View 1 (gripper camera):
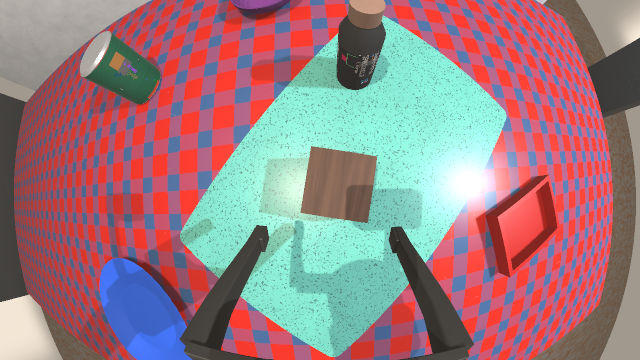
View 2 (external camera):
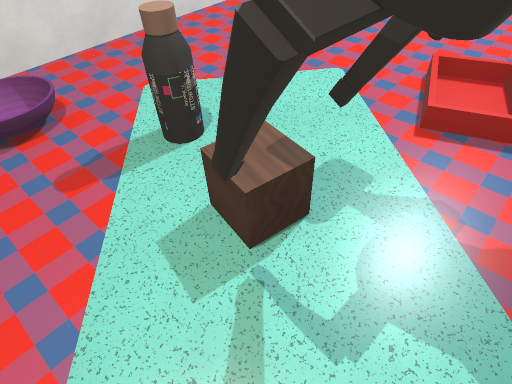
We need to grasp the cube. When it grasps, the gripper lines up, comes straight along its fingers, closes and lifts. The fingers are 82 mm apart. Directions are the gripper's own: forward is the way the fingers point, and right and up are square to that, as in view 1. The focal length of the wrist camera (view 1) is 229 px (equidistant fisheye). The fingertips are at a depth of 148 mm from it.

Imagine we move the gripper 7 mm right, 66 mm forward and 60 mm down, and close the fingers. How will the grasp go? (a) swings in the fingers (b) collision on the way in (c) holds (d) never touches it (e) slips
d
